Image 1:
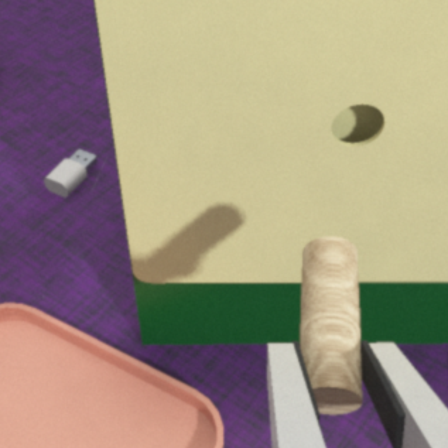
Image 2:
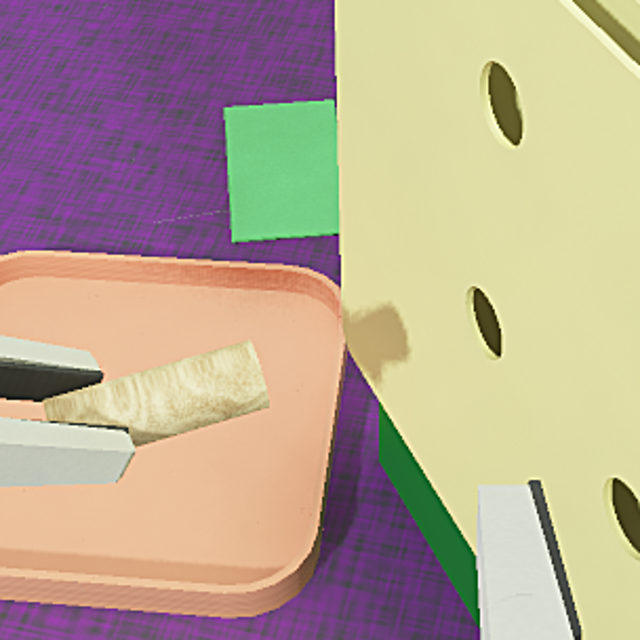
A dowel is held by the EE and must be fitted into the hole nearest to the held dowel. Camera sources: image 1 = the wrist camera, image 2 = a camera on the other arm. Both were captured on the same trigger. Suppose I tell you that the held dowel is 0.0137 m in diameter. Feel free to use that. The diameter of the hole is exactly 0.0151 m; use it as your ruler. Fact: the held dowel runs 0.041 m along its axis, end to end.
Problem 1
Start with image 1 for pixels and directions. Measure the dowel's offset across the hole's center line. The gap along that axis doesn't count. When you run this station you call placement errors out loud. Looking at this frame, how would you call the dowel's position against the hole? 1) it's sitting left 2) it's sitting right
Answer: 1
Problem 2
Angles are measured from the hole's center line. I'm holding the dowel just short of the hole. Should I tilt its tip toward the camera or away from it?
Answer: Away from the camera.
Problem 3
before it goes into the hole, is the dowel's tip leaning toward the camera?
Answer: yes
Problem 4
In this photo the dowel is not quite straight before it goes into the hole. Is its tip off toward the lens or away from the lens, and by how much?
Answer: Toward the lens, 2.2°
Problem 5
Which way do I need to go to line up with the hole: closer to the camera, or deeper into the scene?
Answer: Closer to the camera.
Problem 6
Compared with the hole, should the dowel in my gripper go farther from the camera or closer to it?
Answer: It should go closer to the camera.
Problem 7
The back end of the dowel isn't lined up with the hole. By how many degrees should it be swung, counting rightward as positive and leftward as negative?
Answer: +6.9°
